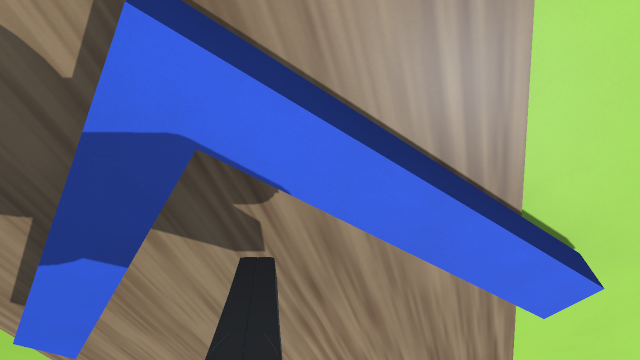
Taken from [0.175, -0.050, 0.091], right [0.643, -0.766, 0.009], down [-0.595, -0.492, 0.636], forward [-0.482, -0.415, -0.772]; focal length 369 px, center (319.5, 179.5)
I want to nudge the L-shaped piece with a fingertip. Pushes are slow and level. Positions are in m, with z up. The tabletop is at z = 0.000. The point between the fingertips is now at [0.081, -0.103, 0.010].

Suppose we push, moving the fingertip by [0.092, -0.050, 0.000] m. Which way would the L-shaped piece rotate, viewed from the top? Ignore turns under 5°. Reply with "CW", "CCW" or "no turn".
CCW

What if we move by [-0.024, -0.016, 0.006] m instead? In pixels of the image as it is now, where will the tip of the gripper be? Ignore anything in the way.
[257, 326]

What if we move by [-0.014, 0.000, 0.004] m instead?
[236, 296]

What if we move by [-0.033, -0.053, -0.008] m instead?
[316, 332]
